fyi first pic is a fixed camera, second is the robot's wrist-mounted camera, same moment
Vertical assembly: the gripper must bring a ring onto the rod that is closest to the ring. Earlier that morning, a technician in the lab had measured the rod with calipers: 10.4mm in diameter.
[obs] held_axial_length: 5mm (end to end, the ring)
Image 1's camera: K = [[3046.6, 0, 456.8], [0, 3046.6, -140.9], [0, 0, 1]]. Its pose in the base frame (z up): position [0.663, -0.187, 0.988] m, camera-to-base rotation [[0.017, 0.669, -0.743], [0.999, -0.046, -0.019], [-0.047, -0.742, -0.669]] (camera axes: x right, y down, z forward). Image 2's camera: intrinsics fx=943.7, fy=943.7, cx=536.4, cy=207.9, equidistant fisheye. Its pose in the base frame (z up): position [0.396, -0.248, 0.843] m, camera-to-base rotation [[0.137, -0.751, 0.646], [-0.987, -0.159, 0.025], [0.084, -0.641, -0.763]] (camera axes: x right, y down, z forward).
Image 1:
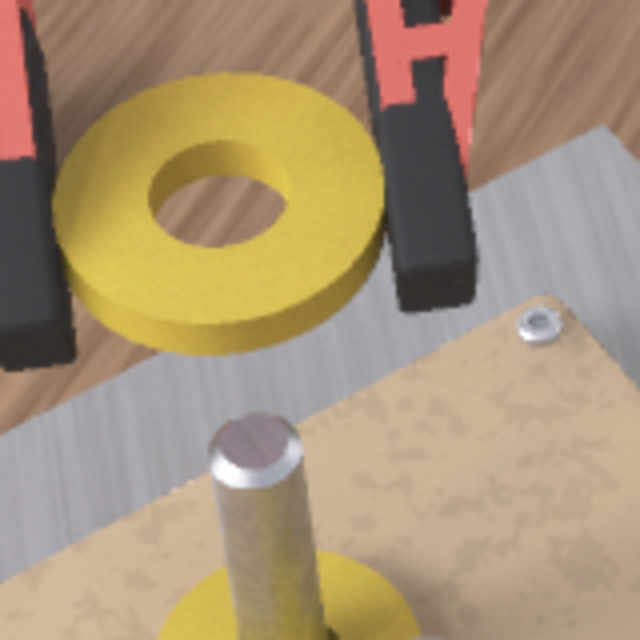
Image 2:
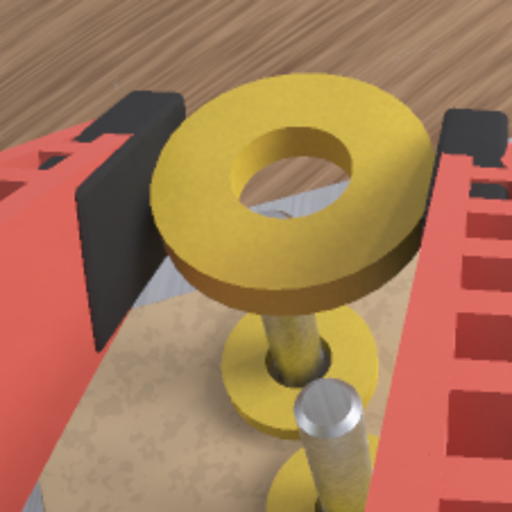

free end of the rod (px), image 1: (254, 442)
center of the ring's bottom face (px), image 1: (223, 227)
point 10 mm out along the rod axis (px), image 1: (245, 385)
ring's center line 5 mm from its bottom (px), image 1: (219, 194)
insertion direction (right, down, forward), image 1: [0.05, 0.74, 0.67]
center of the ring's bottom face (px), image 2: (296, 200)
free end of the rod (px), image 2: (326, 403)
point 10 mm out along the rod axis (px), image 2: (319, 369)
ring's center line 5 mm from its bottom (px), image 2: (291, 171)
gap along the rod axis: 40.9 mm
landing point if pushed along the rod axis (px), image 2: (329, 376)
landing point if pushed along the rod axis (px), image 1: (260, 476)
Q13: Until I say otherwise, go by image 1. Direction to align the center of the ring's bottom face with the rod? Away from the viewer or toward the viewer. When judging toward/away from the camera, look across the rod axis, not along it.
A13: away
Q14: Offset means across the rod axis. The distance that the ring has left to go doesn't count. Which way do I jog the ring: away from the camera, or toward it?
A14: away
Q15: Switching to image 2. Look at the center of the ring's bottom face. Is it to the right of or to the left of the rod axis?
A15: right
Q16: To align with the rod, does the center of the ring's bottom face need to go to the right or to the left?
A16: left
